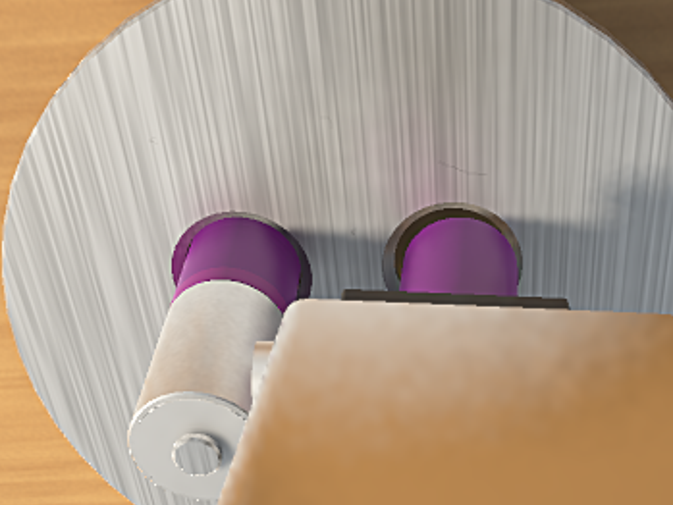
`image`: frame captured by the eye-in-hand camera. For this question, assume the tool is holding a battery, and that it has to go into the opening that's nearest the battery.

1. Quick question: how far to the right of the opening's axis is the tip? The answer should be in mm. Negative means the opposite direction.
1.0

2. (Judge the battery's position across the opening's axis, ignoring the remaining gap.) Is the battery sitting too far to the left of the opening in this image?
No
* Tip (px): (460, 268)
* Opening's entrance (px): (452, 267)
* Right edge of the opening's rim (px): (510, 263)
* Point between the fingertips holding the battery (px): (446, 405)
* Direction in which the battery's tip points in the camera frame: [0.06, -0.66, 0.75]
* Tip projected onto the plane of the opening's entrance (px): (460, 265)
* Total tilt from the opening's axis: 4°
